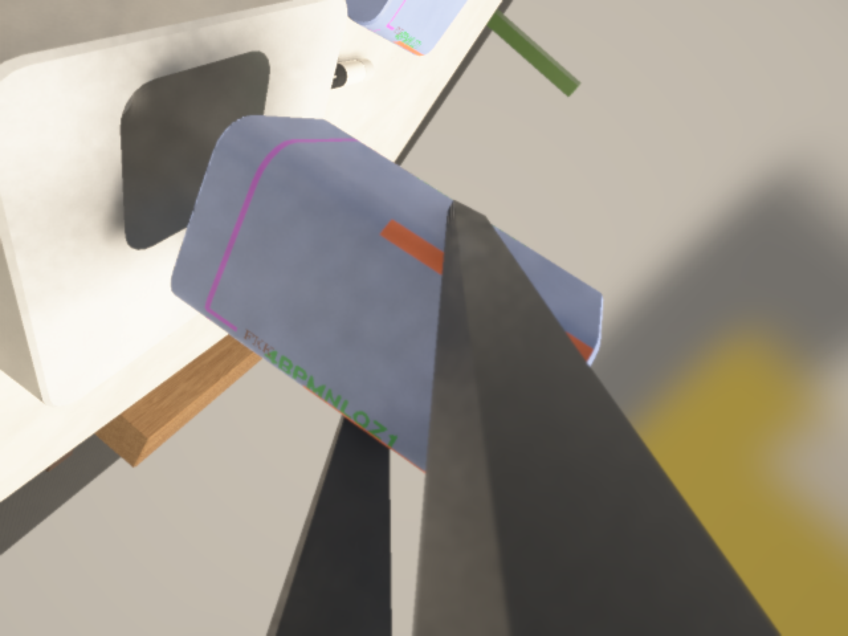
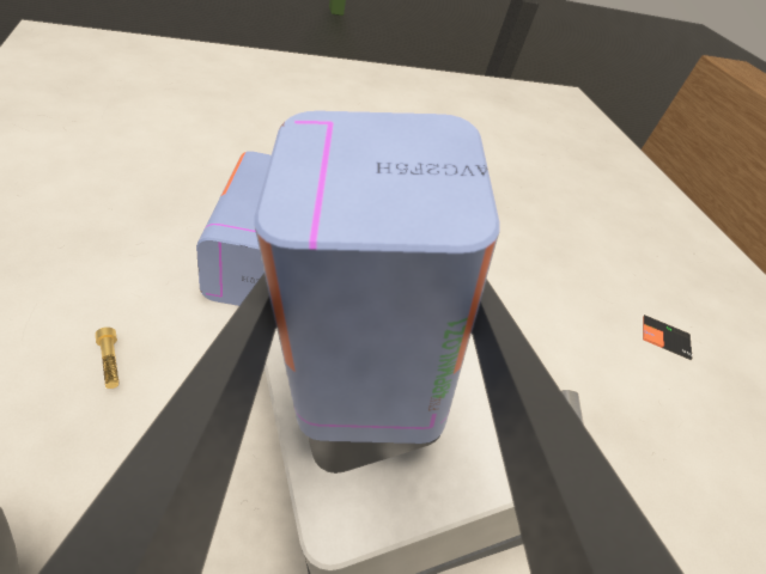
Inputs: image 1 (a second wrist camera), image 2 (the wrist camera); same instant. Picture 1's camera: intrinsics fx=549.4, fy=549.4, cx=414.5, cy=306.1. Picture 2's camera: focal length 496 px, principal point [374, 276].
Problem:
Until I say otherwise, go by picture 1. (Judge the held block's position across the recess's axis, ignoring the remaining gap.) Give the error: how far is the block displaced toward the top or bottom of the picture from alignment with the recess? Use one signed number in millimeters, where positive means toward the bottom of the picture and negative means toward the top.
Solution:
+3 mm
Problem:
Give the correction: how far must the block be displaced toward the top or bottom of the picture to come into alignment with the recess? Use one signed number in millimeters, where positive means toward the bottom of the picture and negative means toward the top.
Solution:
-3 mm
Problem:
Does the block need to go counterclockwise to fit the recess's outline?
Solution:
Yes
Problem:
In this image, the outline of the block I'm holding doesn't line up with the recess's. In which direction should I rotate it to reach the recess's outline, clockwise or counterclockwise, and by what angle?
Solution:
Counterclockwise, 19°.
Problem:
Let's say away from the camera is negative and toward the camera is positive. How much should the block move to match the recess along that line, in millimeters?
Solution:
-1 mm
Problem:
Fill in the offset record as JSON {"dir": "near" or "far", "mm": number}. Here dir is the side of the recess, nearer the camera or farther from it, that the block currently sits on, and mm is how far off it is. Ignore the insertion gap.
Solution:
{"dir": "near", "mm": 1}
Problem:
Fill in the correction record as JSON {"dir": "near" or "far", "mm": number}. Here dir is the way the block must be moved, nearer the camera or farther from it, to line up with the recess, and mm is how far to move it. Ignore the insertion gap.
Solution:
{"dir": "far", "mm": 1}
